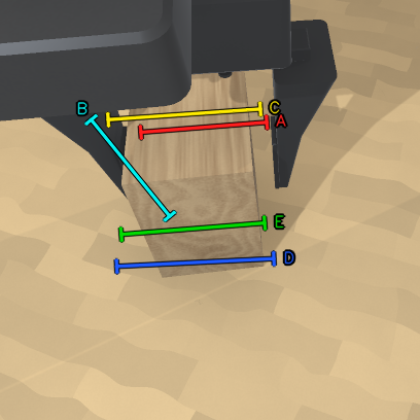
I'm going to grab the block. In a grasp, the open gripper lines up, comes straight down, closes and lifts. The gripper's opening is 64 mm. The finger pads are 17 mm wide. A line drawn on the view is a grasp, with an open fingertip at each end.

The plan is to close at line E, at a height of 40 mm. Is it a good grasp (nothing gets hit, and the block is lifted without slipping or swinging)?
Yes.
